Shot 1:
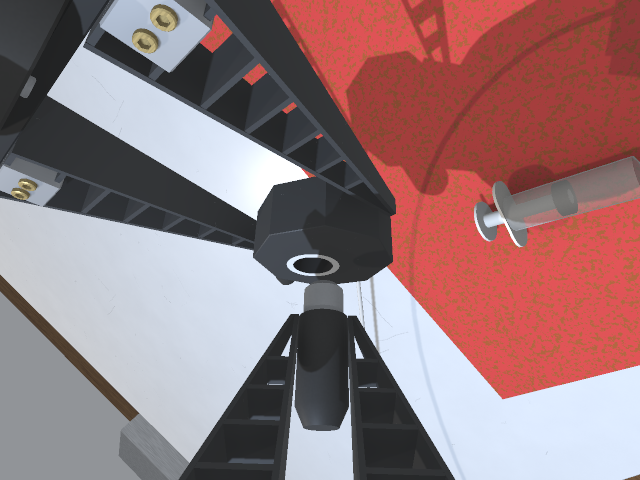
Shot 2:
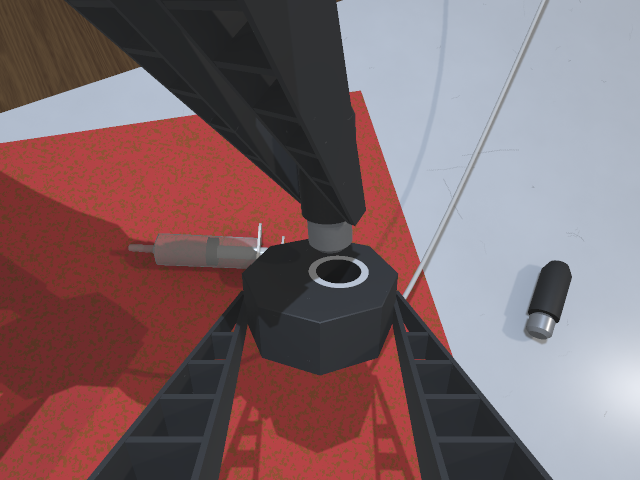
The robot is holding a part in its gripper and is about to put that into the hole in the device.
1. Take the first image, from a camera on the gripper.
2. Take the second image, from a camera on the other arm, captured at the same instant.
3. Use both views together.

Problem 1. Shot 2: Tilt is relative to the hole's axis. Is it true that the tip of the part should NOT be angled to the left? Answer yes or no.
no
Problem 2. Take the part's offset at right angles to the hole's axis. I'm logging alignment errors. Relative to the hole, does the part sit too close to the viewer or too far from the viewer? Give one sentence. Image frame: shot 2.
It sits too far from the viewer.
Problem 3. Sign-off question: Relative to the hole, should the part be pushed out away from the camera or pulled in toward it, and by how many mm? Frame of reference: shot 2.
In toward the camera, 3.7 mm
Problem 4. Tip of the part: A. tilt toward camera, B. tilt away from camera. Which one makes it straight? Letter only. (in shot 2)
A
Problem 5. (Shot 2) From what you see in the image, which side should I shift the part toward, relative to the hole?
The right
